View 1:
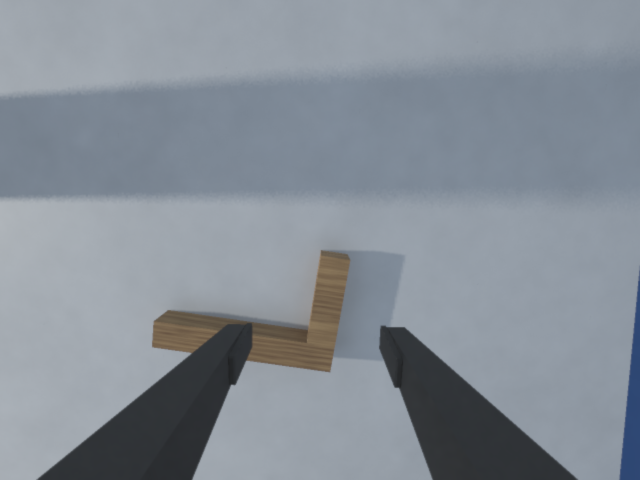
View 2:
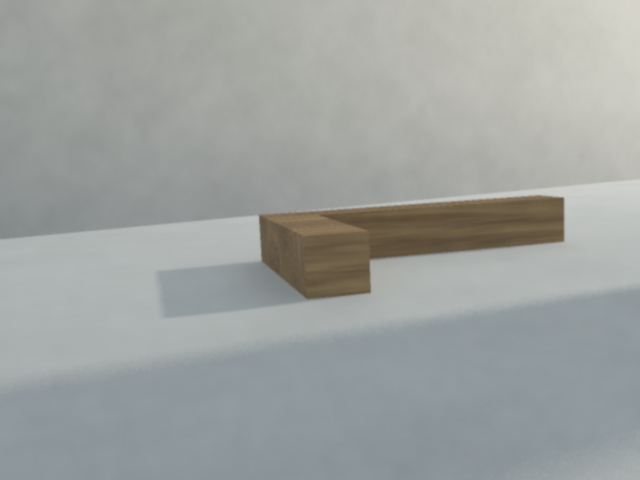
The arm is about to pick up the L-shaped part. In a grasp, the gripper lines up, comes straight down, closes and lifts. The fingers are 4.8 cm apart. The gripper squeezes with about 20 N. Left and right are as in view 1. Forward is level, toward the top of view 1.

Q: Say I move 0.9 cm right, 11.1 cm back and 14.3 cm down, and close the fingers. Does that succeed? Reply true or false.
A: false

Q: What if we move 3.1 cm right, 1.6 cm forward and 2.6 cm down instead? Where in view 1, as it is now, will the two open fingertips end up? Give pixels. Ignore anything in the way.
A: (332, 273) and (436, 275)

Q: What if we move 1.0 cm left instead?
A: (225, 334) and (352, 336)
